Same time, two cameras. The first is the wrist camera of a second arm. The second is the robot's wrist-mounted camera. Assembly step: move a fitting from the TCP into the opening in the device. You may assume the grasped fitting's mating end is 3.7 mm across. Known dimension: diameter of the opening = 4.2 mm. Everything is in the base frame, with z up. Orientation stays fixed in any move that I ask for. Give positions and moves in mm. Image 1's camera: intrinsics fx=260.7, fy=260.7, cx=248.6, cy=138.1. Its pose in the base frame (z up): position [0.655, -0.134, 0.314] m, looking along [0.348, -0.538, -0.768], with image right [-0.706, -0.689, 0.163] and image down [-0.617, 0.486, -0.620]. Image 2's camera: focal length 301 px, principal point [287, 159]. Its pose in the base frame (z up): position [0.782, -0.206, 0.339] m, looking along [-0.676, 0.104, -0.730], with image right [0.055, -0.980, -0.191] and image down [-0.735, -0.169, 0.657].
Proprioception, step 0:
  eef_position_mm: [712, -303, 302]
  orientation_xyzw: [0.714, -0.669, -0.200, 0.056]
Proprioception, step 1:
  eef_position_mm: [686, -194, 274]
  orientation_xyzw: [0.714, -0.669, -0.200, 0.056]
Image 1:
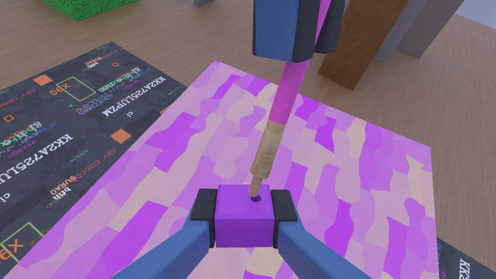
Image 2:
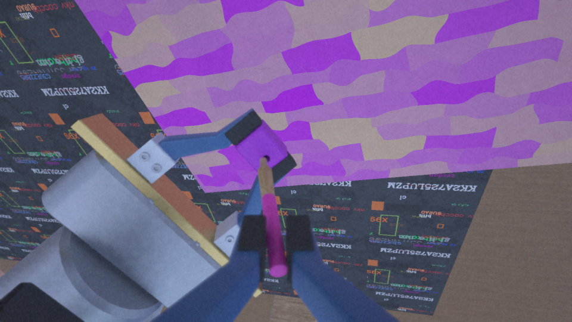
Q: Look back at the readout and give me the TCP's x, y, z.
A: [686, -194, 274]
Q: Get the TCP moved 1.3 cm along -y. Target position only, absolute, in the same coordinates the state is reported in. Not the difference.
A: [686, -207, 274]
